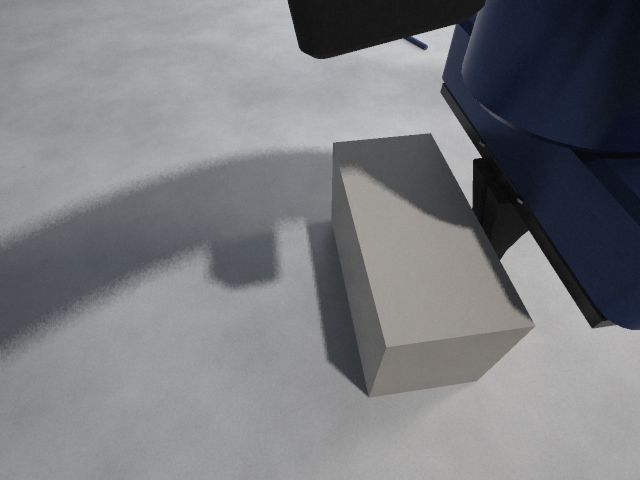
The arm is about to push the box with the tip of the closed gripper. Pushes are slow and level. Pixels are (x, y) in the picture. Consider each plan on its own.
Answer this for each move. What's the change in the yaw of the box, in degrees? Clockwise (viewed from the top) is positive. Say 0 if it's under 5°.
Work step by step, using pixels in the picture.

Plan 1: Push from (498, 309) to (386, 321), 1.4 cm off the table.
Center of mass: (401, 256)
Looking along the push, its line passes 2.5 cm left of the center of mass.
Pushing on the left turns it clockwise.
Answer: 40

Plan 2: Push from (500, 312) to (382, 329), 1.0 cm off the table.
Center of mass: (401, 256)
Looking along the push, its line passes 2.7 cm left of the center of mass.
Pushing on the left turns it clockwise.
Answer: 43

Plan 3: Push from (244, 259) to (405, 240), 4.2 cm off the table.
Center of mass: (401, 256)
The line of the push goes through the center of mass.
That leaves almost no lever to turn it.
Answer: 0

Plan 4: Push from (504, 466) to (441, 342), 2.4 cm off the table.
Center of mass: (401, 256)
The line of the push goes through the center of mass.
That leaves almost no lever to turn it.
Answer: 0

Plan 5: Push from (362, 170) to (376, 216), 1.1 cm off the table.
Center of mass: (401, 256)
The line of the push goes through the center of mass.
That leaves almost no lever to turn it.
Answer: 0
